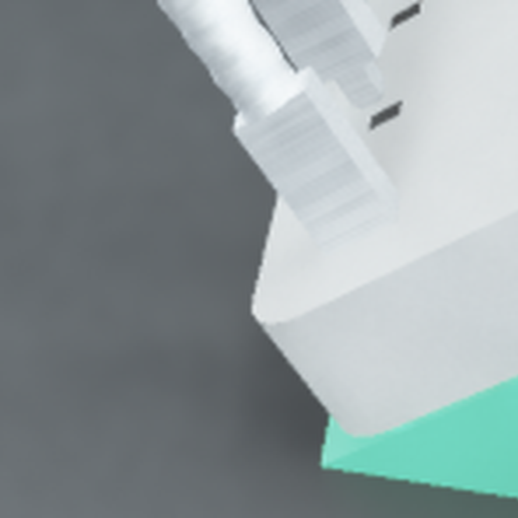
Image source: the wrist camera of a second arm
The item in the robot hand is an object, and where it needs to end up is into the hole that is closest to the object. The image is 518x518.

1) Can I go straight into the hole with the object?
Not yet. Twist the object 7.5 deg counterclockwise, as seen from its back end. Then guide it straight in.
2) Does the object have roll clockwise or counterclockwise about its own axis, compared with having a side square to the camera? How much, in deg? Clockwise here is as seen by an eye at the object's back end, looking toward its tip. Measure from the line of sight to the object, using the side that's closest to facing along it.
Can't tell exactly from this view: somewhere between 37.0 deg clockwise and 10.0 deg counterclockwise. A closer look or another angle would help.
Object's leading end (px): [373, 100]
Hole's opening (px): [385, 115]
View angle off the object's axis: 65.8 deg
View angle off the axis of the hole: 65.8 deg
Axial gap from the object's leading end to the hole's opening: 2.6 mm
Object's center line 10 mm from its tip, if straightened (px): [328, 34]
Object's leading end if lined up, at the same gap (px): [374, 98]
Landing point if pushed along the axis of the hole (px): [384, 116]
